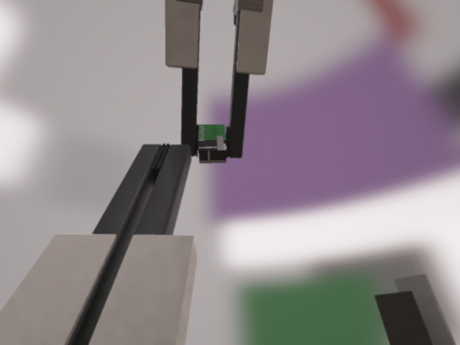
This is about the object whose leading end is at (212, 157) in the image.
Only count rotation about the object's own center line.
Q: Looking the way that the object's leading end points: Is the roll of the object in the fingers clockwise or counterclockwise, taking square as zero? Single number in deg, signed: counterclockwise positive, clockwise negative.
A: -5

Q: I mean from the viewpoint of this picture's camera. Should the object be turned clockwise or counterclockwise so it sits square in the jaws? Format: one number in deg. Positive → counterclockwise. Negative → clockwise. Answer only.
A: -5

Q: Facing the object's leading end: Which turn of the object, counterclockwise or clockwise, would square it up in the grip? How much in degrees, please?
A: Clockwise, 5°
